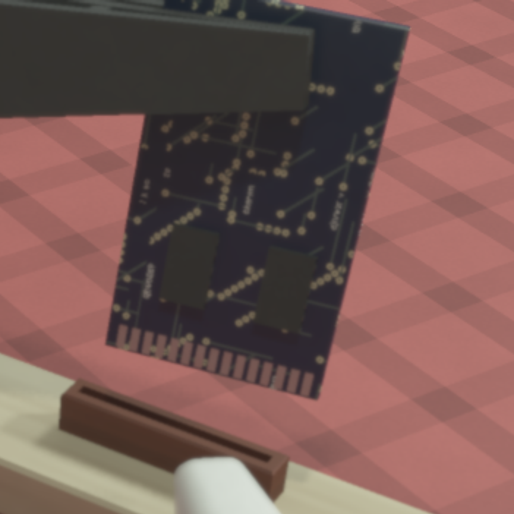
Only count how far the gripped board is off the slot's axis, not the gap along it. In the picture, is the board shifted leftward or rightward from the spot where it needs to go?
It's shifted rightward.
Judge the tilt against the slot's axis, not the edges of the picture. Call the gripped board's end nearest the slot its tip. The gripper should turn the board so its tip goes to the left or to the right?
So the tip goes to the right.
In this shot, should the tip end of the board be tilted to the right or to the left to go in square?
It should be tilted to the right.
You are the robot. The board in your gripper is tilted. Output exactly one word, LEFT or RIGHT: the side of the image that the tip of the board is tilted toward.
LEFT
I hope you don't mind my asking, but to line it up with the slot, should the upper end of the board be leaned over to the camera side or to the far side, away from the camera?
Camera side
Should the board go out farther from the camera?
Yes
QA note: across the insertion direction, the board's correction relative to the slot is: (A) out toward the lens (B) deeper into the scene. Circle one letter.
B
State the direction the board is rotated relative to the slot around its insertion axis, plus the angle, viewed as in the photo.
counterclockwise, 12°
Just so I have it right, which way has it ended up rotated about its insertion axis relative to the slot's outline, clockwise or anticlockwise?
Anticlockwise
